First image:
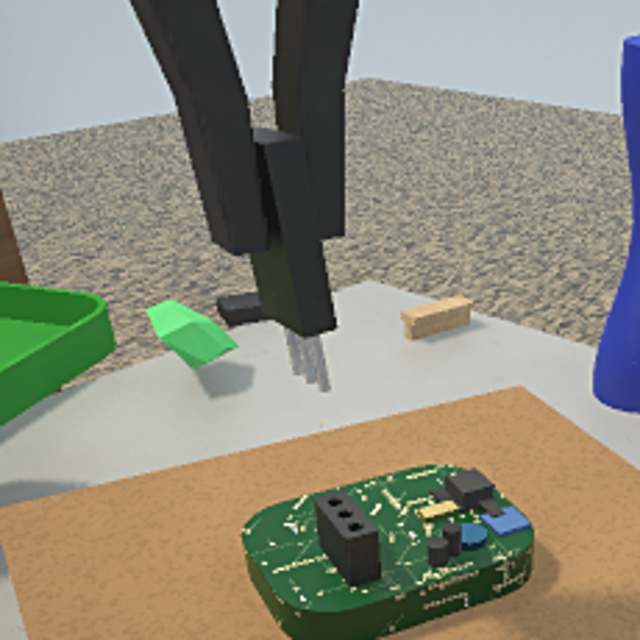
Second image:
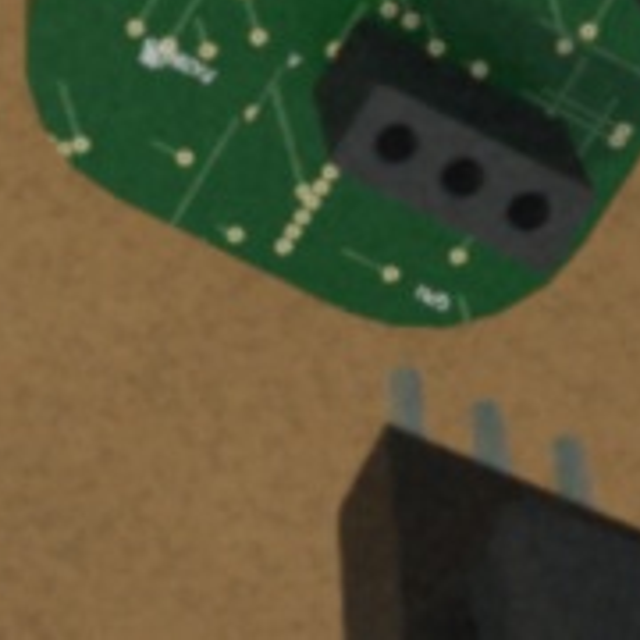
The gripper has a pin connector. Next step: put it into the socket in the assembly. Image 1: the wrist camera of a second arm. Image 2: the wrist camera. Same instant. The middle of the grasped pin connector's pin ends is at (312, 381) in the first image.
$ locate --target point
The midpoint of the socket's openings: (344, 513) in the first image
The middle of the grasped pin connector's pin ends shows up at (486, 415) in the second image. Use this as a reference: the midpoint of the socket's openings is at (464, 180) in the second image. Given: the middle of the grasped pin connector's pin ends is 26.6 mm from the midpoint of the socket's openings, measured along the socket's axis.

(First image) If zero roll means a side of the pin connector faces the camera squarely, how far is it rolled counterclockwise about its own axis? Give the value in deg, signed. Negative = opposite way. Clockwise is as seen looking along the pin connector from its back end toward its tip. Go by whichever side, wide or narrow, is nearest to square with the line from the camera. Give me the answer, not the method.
+22
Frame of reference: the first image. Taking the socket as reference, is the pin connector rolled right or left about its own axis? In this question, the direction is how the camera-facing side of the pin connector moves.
right
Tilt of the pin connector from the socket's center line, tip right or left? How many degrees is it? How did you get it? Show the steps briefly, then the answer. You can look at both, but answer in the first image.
Tip at (312, 381)
30 mm back along its center line: (272, 193)
If it were straight, that would be at (290, 193)
The difference has a component of 17.6 px left
At about 6.67 px/mm, that's 17.6 / 6.67 = 2.6 mm
Its back end leans asin(2.6 / 30) = 5° that way, so its tip points right
Answer: right, 5°
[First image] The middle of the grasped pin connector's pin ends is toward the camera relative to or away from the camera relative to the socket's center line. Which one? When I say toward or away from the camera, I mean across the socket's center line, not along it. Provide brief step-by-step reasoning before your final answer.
The first image: tip at (312, 381), socket at (344, 513)
The second image: tip at (486, 415), socket at (464, 180)
Let g be the gap along the axis, d the offset away from the first image's camera, and s the offset to the right in the first image
s ≈ -3.3 mm
In the first image it looks 23.0 mm out along the axis: 0.85 g + 0.52 d + 0.01 s = 23.0
In the second image it looks 12.7 mm out along the axis: 0.46 g - 0.82 d - 0.34 s = 12.7
Solving: g = 26.6 mm, d = 0.8 mm
Answer: away
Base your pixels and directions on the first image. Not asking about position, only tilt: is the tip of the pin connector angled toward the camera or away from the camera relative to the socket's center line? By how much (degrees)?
toward, 2°
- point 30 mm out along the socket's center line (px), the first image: (329, 362)
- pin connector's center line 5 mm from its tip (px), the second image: (493, 465)
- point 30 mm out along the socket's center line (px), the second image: (549, 418)
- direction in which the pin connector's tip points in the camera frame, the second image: [0.09, -0.30, 0.95]
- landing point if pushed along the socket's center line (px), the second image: (419, 204)
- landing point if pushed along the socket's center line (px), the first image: (327, 513)
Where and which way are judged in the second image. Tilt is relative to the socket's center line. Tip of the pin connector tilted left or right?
Right
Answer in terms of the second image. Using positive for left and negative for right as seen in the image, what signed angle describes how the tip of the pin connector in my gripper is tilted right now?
-5°
